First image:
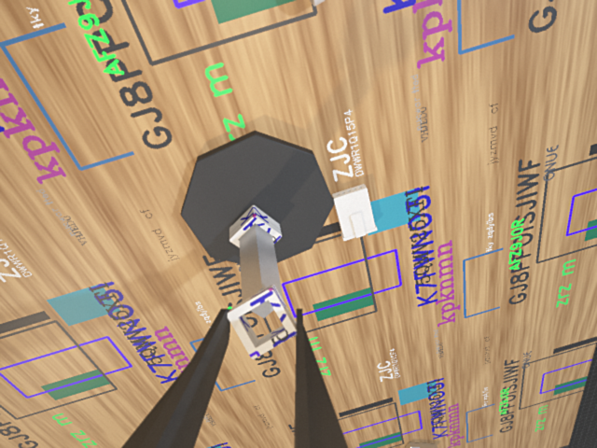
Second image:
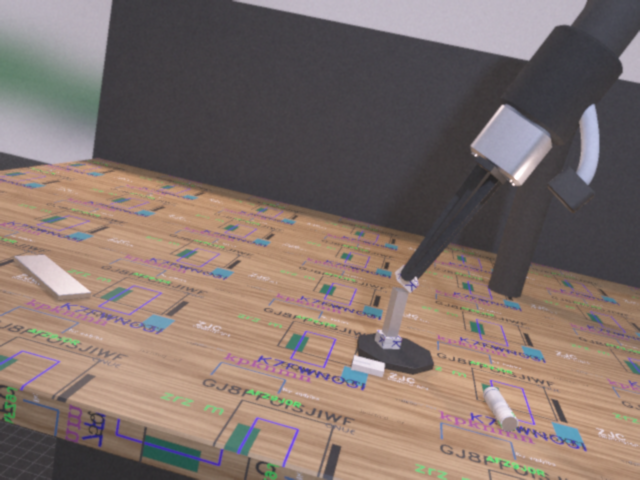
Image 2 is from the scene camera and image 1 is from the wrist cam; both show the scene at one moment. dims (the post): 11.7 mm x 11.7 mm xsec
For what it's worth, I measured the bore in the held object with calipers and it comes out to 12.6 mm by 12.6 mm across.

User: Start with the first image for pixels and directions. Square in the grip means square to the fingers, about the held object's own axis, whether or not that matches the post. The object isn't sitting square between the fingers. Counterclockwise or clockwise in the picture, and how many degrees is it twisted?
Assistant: Counterclockwise, 30°
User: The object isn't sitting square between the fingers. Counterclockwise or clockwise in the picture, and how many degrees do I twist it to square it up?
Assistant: Clockwise, 30°
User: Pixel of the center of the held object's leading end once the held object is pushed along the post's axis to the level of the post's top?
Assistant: [263, 303]
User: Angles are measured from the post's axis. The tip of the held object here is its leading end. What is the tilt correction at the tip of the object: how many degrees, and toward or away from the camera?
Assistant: 33° toward the camera
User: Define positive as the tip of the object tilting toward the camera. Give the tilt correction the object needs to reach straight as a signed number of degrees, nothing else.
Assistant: 33
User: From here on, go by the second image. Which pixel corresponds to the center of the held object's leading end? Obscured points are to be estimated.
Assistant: [402, 282]
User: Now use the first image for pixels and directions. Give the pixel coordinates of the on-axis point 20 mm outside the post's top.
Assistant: [267, 343]
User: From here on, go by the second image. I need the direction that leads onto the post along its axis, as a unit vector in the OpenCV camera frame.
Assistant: [-0.21, 0.95, 0.23]
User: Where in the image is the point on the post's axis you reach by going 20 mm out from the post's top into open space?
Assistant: [405, 269]
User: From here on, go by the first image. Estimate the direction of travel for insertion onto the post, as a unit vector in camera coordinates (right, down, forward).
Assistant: [-0.15, -0.53, 0.83]
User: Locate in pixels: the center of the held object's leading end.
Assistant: [264, 316]
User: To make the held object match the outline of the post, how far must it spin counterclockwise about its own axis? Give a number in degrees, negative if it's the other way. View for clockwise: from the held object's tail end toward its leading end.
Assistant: 17
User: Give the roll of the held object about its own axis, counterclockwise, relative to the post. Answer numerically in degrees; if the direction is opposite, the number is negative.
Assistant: -17
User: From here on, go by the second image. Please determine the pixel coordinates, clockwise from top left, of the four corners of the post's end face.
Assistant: [392, 287], [403, 288], [408, 292], [398, 291]
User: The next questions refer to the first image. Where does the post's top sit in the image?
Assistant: [263, 303]
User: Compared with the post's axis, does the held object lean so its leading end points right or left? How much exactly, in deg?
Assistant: Right, 6 degrees
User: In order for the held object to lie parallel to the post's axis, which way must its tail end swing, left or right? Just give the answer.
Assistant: Right
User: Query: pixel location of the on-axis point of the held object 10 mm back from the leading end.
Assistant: [262, 323]
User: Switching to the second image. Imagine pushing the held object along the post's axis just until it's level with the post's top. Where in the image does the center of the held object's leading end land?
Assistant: [400, 289]
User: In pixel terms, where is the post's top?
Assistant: [400, 289]
